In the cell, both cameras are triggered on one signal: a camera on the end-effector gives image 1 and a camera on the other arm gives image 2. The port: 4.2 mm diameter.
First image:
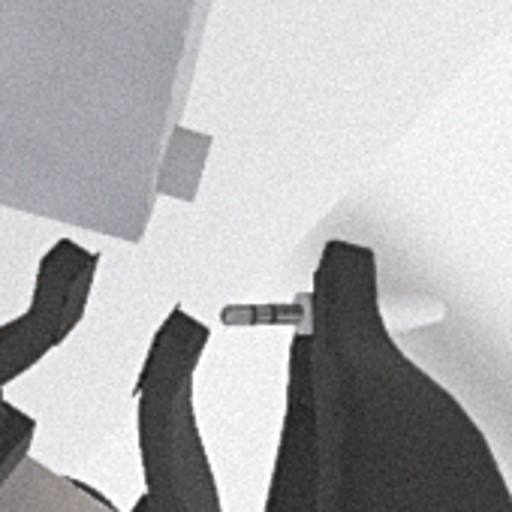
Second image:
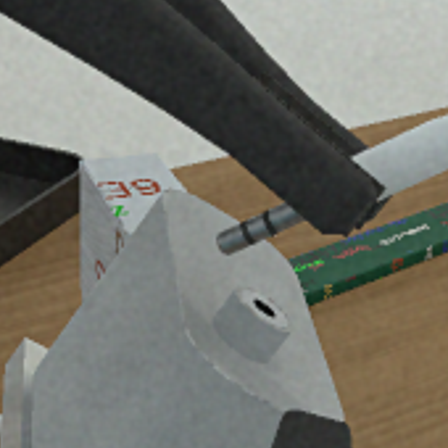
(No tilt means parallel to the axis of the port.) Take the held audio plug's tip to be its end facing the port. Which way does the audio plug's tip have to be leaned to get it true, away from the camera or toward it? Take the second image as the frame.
Toward
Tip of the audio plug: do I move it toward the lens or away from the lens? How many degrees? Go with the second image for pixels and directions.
Toward the lens, 3.5°
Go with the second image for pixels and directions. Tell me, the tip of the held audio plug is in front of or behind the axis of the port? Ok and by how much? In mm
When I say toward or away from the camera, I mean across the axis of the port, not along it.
19 mm in front
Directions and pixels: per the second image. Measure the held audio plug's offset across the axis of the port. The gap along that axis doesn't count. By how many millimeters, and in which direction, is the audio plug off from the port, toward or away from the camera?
19 mm toward the camera
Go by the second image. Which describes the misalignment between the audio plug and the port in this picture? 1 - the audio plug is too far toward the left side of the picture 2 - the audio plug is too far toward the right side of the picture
1
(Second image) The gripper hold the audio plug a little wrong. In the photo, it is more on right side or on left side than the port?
Left side
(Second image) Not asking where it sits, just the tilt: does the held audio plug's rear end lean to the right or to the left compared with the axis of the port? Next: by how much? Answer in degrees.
27.1° right
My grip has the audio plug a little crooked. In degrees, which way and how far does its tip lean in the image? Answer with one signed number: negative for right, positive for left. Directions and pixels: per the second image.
27.1°
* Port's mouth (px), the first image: (203, 169)
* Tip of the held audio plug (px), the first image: (223, 316)
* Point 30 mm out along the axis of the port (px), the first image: (383, 221)
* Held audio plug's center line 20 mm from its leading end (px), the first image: (332, 311)
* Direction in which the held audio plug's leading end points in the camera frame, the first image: [-0.86, -0.08, -0.50]
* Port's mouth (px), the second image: (264, 308)
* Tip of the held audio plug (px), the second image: (220, 245)
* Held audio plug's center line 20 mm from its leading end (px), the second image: (346, 187)
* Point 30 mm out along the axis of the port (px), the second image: (380, 155)
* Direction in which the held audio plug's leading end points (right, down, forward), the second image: [-0.87, 0.40, 0.28]
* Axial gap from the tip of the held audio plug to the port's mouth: 10 mm
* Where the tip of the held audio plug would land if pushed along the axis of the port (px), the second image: (182, 297)
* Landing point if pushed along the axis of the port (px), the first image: (164, 300)
